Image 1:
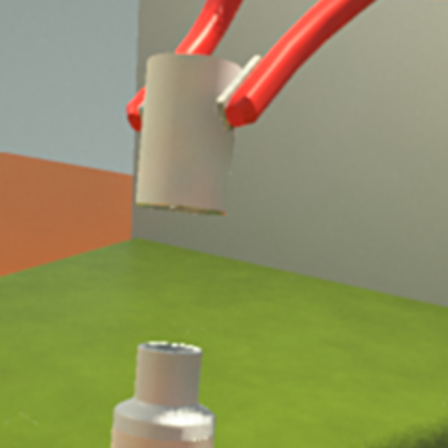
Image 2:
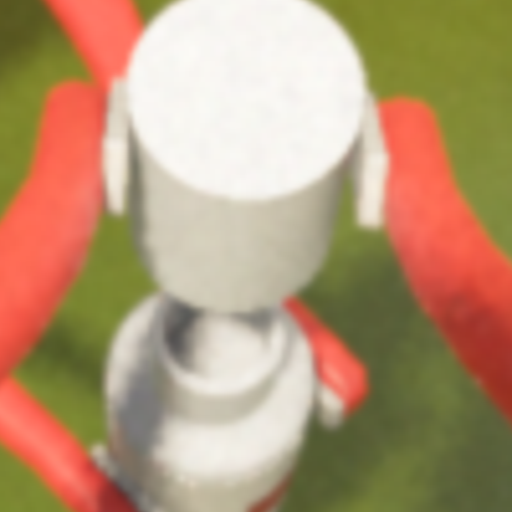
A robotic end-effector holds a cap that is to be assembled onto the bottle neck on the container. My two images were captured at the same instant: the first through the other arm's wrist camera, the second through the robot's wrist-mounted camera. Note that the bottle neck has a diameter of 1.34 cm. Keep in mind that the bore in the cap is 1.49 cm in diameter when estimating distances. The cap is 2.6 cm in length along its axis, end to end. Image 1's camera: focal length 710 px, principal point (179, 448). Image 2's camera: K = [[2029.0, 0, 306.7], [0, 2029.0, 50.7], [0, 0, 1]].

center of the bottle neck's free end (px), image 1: (170, 347)
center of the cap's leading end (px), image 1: (181, 209)
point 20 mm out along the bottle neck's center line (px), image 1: (178, 248)
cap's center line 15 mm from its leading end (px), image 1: (189, 127)
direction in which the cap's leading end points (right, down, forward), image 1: [-0.10, 0.96, 0.26]
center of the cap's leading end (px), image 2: (231, 217)
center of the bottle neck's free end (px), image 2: (218, 328)
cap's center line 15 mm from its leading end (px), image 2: (239, 146)
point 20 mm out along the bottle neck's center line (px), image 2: (228, 252)
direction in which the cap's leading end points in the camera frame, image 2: [-0.08, 0.45, 0.89]
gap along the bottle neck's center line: 27.3 mm
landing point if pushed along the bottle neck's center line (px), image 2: (217, 325)
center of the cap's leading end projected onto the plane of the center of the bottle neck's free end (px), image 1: (169, 347)
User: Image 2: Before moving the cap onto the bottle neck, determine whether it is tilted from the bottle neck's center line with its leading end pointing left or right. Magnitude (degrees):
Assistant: 0°
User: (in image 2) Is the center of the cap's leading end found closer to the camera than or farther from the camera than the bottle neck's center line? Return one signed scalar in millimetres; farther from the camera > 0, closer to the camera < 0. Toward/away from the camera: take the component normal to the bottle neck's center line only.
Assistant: 0.4
